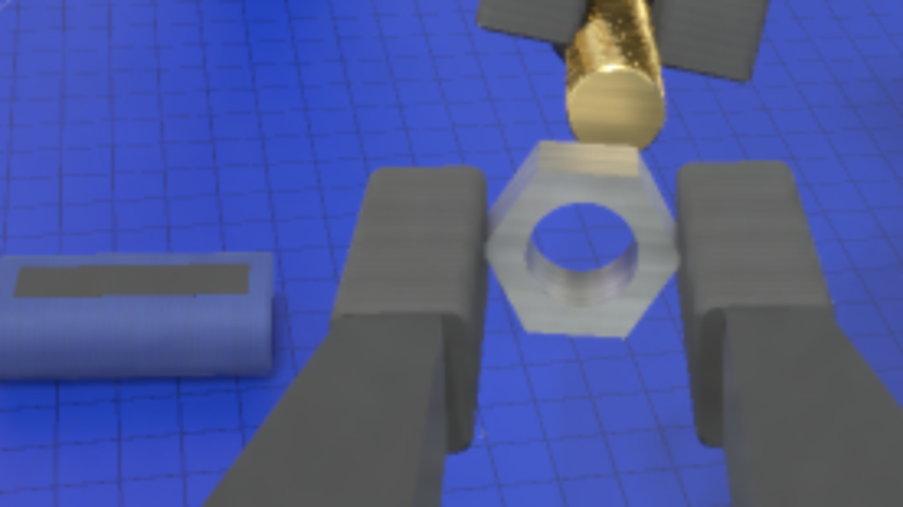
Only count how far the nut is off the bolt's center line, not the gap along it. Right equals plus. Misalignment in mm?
-4 mm
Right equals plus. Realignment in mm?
4 mm
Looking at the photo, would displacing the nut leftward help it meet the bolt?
No
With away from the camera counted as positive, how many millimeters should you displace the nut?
-10 mm
